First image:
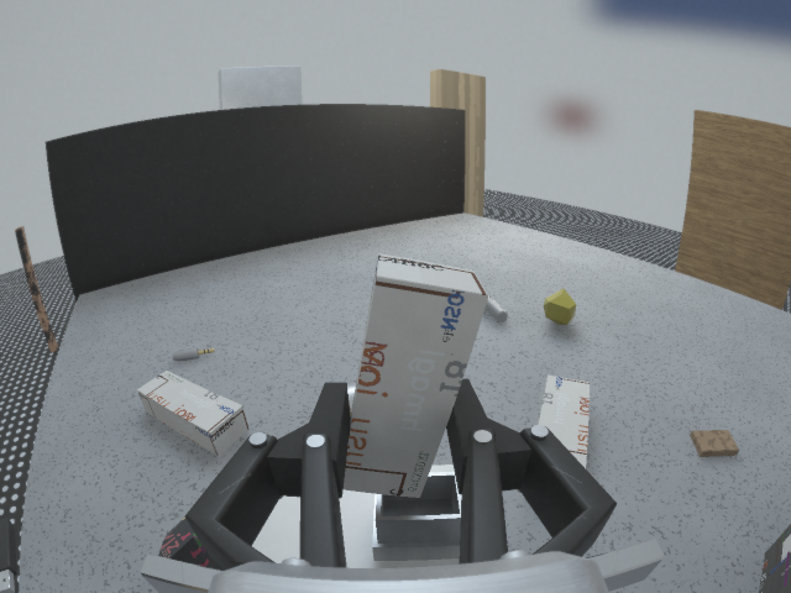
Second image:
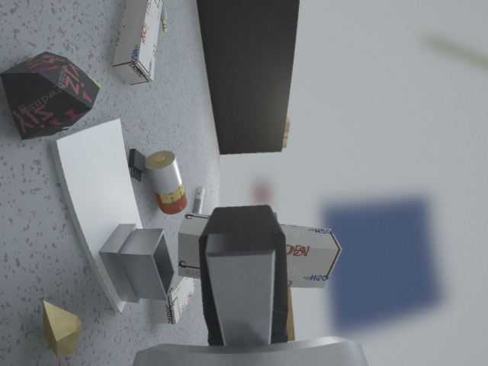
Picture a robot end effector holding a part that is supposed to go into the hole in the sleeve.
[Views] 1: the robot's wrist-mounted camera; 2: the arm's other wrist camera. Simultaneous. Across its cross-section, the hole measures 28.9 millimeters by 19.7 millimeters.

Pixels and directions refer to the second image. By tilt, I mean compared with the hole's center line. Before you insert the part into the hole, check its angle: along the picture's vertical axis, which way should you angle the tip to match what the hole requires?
Down
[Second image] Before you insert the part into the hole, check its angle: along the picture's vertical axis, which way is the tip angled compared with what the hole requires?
Up
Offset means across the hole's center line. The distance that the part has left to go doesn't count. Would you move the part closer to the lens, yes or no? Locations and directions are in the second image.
No
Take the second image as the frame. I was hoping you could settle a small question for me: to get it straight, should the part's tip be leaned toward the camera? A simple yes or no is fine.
No
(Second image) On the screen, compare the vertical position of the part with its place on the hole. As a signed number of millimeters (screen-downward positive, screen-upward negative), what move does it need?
+11.1 mm
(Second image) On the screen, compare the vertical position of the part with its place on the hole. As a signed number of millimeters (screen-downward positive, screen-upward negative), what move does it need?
+11.1 mm
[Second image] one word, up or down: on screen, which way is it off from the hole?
up
